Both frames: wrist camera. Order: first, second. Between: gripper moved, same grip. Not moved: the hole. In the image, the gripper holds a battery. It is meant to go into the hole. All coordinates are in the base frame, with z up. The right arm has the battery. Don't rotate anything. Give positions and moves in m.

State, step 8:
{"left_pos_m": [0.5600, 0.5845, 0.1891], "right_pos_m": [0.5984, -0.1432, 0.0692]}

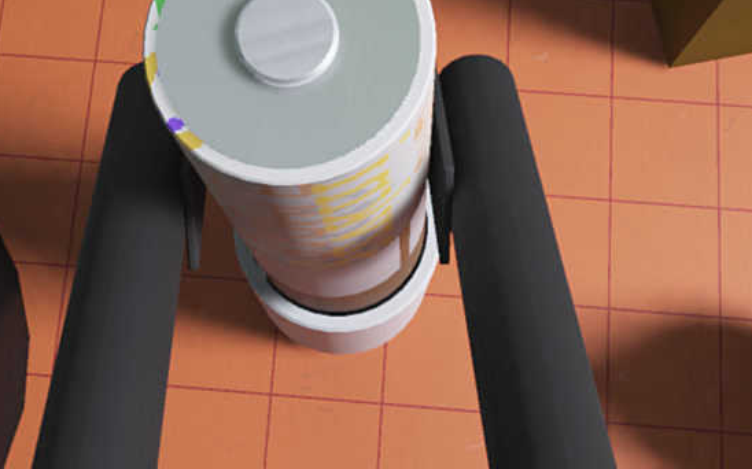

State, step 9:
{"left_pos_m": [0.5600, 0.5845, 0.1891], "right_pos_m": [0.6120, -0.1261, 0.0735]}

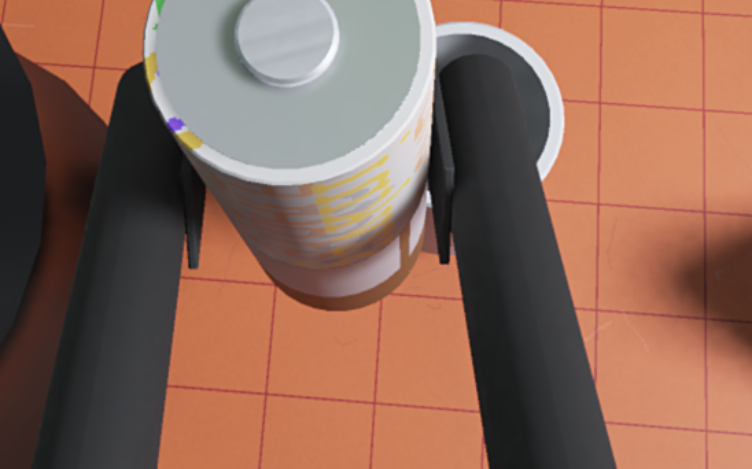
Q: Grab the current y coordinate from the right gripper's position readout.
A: -0.1261

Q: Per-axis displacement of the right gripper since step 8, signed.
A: [0.0136, 0.0171, 0.0043]
